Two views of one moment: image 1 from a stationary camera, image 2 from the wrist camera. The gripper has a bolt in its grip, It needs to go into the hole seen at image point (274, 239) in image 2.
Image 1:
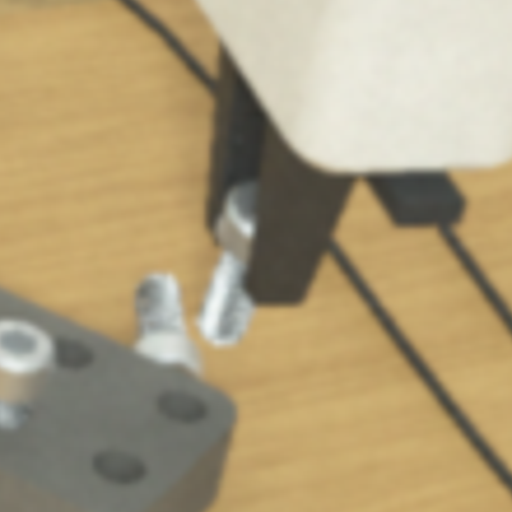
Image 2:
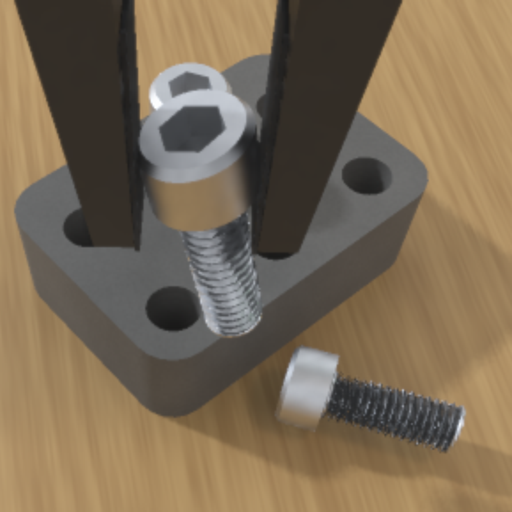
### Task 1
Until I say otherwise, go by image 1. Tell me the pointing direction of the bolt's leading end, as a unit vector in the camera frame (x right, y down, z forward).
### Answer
[-0.22, 0.57, 0.79]

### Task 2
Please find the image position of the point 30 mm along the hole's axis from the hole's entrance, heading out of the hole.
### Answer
(94, 227)

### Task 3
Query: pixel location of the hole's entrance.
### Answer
(68, 353)

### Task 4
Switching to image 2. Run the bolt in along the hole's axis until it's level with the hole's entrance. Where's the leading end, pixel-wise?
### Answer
(229, 354)

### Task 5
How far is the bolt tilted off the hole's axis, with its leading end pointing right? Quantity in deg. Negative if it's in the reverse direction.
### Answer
13

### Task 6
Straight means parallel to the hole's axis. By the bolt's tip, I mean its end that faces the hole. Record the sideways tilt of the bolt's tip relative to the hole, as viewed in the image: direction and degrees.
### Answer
Right, 13°

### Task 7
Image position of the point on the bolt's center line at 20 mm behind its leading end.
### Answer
(213, 221)

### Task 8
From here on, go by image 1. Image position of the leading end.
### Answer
(220, 327)

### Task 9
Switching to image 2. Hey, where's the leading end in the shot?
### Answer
(234, 314)

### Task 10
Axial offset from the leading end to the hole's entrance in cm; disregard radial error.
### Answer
1.09 cm

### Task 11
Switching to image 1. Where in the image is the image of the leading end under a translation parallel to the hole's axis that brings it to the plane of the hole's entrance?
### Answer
(209, 372)

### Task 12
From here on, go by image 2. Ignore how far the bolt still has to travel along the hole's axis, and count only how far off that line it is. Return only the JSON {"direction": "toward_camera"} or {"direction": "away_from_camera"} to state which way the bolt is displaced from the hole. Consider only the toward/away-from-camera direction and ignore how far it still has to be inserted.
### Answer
{"direction": "toward_camera"}
